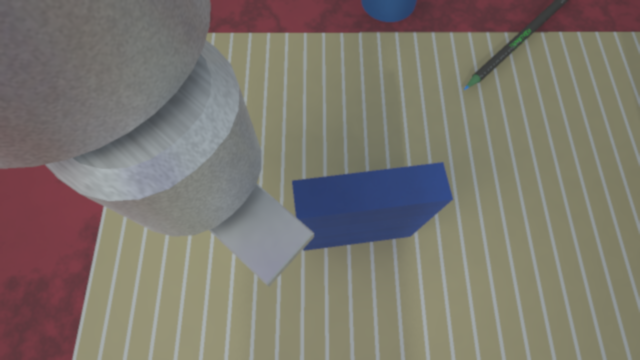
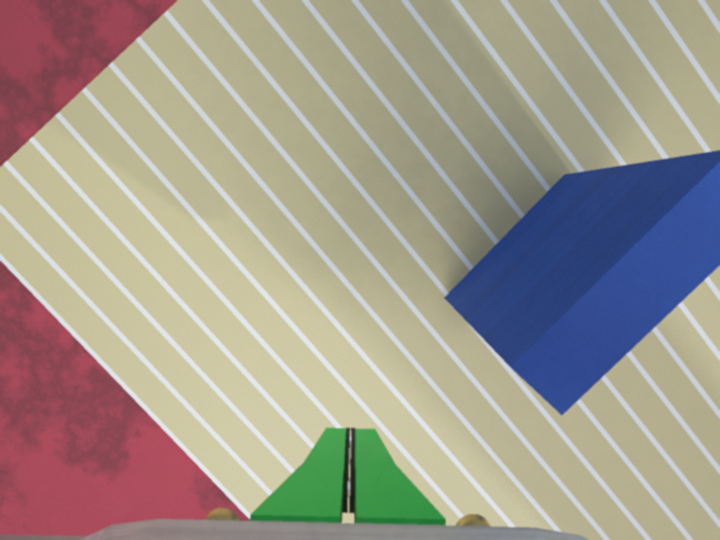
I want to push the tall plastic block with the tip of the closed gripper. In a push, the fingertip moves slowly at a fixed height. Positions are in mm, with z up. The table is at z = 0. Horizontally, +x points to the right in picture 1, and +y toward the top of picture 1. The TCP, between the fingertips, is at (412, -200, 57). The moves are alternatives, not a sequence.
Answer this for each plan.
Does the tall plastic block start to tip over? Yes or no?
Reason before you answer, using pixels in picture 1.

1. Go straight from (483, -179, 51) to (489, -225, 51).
Center of mass: (361, 213)
Path: (355, 149) to (372, 244)
The push is 51 mm up, and the edge of the base is 8 mm past the center of mass.
Tipping takes table friction over about 0.2, and most tables have more.
Answer: Yes

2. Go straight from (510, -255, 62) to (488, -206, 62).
Center of mass: (361, 213)
Path: (435, 315) to (370, 194)
The push is 62 mm up, and the edge of the base is 9 mm past the center of mass.
Tipping takes table friction over about 0.1, and most tables have more.
Answer: Yes

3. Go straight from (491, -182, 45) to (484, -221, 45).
Center of mass: (361, 213)
Path: (371, 158) to (359, 237)
The push is 45 mm up, and the edge of the base is 9 mm past the center of mass.
Tipping takes table friction over about 0.2, and most tables have more.
Answer: Yes
